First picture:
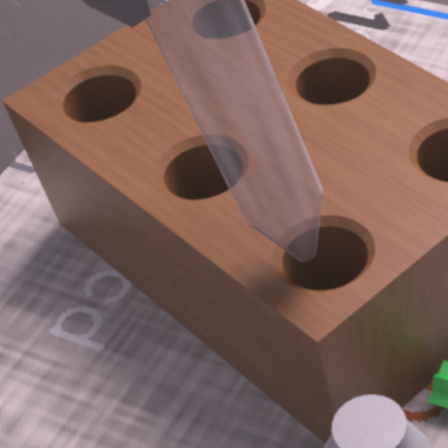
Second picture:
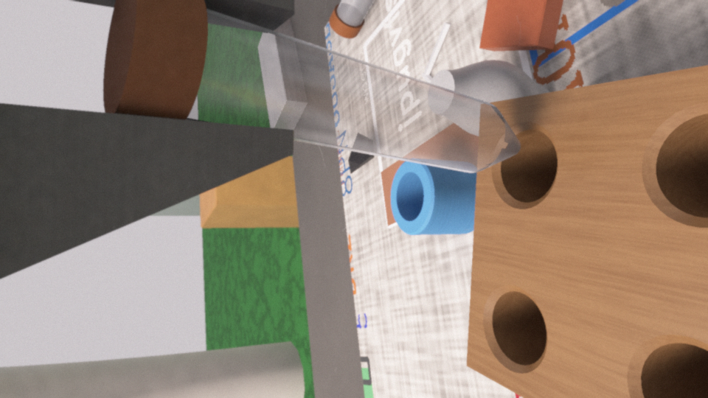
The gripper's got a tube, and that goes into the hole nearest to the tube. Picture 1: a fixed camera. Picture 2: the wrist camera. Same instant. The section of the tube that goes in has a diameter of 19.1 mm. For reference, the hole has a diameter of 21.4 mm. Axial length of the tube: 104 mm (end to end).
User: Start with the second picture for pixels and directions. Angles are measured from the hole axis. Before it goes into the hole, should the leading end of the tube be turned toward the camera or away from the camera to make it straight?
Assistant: toward
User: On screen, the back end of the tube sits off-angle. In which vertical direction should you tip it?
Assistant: Down
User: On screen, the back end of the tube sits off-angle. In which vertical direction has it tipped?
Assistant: Up
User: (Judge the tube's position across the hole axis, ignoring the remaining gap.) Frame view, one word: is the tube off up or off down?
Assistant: up
